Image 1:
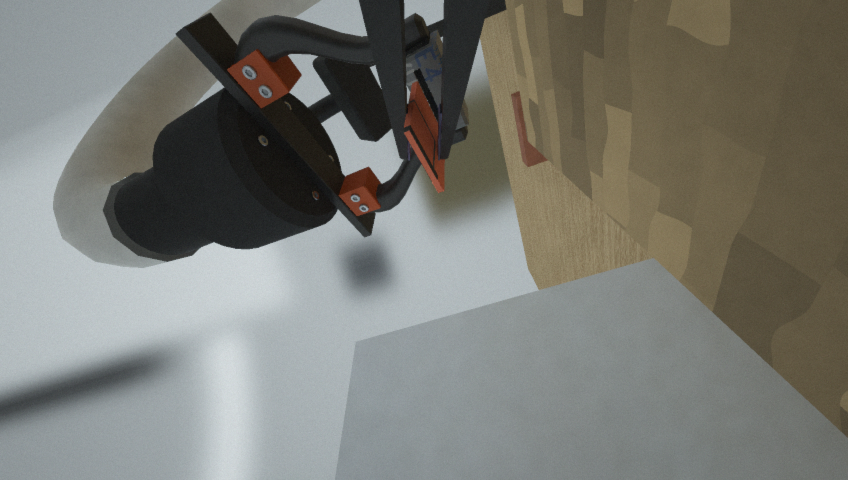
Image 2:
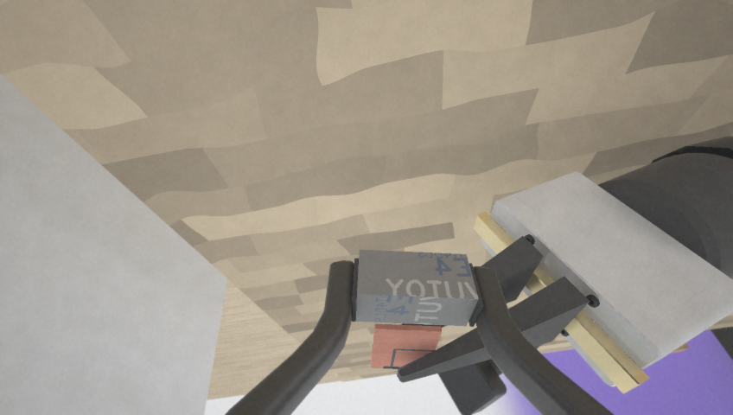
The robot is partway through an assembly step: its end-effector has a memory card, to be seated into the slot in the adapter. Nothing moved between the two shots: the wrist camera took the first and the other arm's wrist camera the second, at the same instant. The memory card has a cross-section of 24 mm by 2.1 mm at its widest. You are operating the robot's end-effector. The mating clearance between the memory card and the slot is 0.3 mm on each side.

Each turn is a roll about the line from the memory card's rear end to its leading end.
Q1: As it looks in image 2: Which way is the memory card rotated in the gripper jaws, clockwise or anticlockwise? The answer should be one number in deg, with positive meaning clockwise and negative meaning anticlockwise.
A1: 26.1
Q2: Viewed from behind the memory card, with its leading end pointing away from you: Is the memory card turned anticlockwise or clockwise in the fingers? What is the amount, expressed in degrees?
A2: anticlockwise, 26.1 deg
